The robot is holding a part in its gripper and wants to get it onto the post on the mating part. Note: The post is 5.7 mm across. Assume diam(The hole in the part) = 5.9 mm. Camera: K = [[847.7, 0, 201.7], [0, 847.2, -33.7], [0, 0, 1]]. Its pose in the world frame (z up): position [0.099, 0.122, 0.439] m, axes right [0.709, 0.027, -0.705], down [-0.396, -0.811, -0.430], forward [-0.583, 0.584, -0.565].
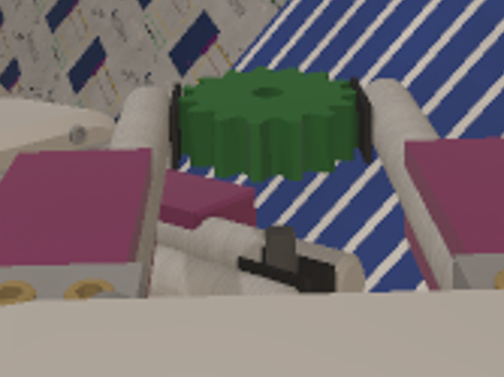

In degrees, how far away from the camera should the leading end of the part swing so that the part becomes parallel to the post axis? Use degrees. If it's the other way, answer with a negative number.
-8

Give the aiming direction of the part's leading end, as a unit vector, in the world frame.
[-0.46, -0.70, -0.55]

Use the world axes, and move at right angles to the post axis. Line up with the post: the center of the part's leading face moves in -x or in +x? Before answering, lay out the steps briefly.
Move right ≈ 0.8 mm, along [0.77, 0.05, -0.63]
Move away from the camera ≈ -2.8 mm, along [-0.52, 0.62, -0.59]
x: 0.8 × 0.77 + -2.8 × -0.52 = 2.1 mm
=> +x

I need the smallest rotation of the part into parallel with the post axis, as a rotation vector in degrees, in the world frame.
[-5, -2, 6]

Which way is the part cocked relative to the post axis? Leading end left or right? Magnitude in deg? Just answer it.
2° left

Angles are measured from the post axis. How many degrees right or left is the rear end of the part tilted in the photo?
2° right.

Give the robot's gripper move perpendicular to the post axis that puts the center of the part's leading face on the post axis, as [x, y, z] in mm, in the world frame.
[2.0, -1.7, 1.1]

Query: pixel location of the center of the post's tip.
(279, 230)

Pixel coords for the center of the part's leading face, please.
(269, 145)

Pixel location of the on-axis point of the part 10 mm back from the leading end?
(267, 94)

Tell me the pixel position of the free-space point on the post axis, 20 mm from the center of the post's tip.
(271, 123)

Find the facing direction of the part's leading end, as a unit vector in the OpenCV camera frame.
[0.04, 0.98, 0.17]

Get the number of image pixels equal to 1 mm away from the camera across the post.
1.9

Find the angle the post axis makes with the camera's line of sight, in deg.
70

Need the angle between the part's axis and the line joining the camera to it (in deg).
68

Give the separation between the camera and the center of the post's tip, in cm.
16.5 cm

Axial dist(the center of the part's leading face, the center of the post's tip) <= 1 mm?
no

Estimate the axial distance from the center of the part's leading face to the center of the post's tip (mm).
15.2

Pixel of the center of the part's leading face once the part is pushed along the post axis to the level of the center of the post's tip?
(274, 225)

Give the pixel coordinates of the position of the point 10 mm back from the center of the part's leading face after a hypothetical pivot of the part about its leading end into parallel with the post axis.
(265, 92)

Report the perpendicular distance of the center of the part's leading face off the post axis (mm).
2.9
